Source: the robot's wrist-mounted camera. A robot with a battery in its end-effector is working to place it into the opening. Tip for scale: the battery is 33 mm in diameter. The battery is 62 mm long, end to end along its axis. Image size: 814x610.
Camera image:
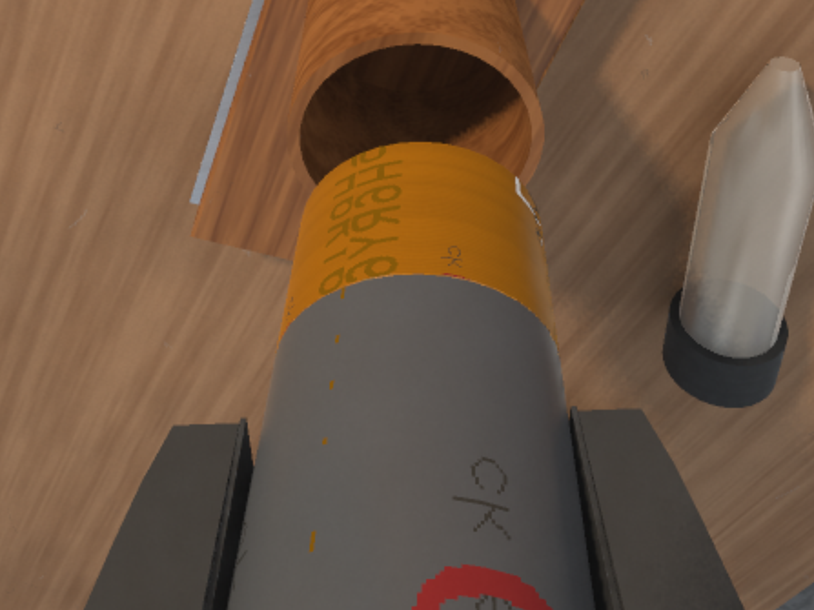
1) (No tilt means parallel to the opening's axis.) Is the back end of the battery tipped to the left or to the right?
left
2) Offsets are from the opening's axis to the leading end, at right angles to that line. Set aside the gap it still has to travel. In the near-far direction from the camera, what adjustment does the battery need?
Move it nearer the camera.
